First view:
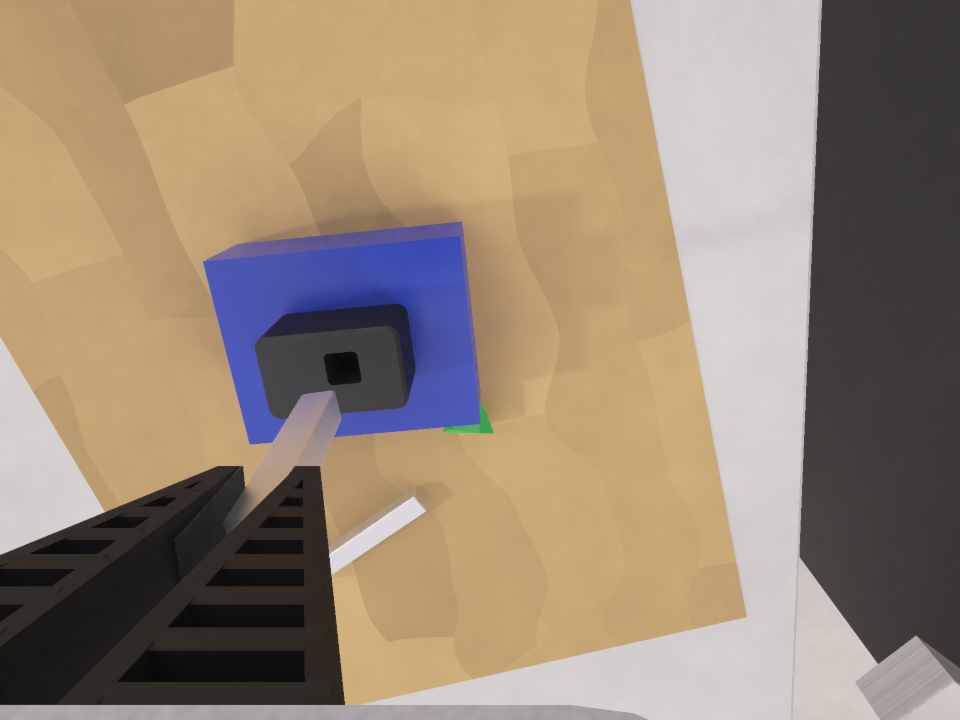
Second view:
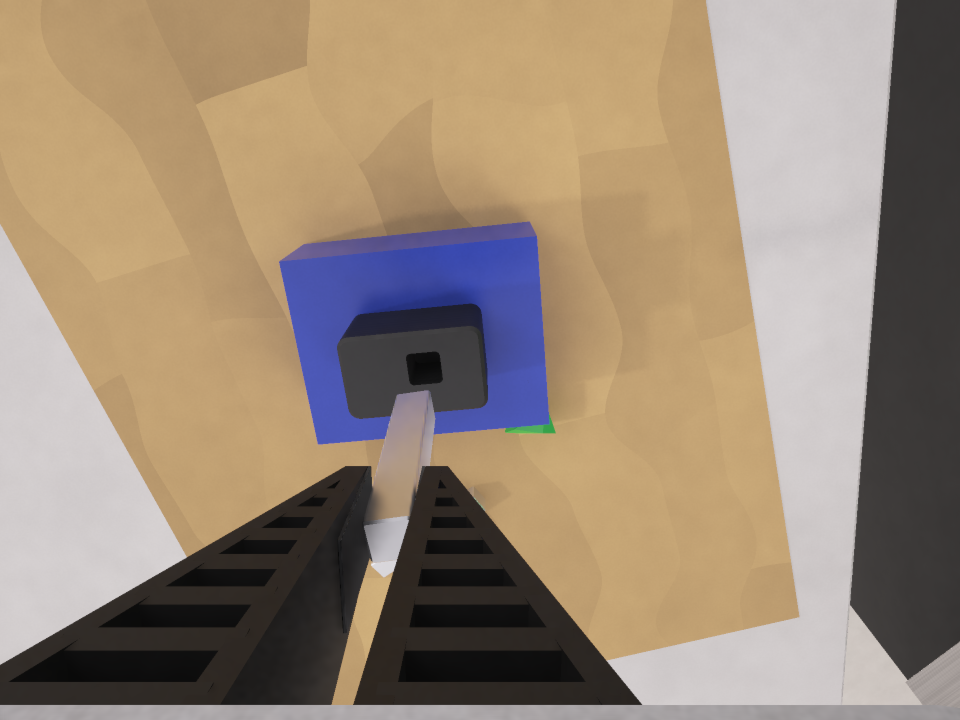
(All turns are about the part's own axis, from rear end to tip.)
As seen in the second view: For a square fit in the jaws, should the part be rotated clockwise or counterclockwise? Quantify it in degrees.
8 degrees clockwise

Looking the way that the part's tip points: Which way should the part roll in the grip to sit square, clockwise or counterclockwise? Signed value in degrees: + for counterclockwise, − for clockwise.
-8

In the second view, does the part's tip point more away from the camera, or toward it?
away

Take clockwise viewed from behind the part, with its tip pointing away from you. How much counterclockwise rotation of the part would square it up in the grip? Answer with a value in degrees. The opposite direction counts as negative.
-8

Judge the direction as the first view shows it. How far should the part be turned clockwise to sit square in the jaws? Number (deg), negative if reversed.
8
